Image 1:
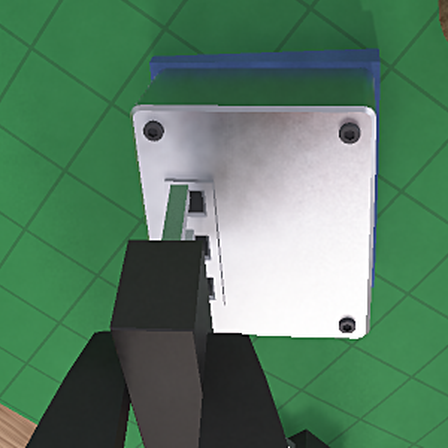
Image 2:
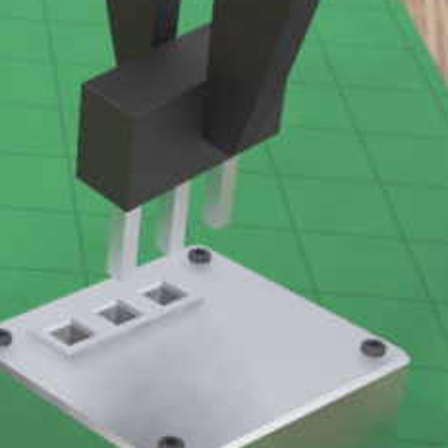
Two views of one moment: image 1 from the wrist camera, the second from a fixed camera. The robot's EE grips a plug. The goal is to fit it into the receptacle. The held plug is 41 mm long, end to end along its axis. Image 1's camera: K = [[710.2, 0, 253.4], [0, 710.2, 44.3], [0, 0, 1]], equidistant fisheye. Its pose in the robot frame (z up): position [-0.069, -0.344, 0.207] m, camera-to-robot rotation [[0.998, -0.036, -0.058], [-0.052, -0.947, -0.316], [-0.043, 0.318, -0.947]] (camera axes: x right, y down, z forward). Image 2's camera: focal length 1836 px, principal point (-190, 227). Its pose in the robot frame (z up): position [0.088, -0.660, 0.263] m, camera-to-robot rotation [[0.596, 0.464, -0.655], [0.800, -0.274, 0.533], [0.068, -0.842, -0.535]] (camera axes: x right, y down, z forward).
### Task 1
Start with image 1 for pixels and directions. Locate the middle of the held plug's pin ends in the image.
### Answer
(185, 235)
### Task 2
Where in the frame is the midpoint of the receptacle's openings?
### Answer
(195, 247)
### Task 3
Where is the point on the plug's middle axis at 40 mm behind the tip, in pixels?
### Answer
(167, 390)
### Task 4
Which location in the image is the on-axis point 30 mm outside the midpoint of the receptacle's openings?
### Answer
(164, 332)
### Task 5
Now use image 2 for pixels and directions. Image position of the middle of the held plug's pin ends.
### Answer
(169, 247)
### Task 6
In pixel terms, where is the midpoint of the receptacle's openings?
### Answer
(117, 312)
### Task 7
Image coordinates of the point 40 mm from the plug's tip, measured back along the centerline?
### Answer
(187, 66)
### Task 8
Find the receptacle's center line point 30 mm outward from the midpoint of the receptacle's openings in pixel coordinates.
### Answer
(132, 166)
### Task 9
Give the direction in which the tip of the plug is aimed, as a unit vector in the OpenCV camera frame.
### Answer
[0.04, 0.78, 0.63]
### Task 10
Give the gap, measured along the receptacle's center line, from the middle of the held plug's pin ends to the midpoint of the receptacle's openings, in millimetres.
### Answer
10.8 mm
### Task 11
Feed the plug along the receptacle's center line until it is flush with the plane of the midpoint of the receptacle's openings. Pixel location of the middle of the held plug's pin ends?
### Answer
(163, 297)
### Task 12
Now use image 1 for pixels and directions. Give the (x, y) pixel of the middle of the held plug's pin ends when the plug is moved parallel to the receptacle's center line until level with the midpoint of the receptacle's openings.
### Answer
(196, 208)
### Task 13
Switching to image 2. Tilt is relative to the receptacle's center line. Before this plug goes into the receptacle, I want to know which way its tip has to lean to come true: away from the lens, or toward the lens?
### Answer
Toward the lens
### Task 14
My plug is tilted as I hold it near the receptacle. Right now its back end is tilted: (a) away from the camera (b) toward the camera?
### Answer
b
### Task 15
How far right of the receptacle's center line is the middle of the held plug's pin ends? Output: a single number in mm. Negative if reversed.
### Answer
8.0
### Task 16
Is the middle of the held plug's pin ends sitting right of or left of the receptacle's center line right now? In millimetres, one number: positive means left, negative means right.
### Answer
-8.0
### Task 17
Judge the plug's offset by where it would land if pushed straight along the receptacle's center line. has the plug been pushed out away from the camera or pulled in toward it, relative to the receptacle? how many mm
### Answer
pushed out away from the camera, 7.3 mm
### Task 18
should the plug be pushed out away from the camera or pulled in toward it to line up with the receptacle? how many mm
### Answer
pulled in toward the camera, 7.3 mm
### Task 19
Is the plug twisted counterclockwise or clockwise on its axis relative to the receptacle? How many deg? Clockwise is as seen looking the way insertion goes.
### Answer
clockwise, 1.6°
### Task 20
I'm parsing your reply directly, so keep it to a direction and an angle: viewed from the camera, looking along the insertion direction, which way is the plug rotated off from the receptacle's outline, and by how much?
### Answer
clockwise 1.6°
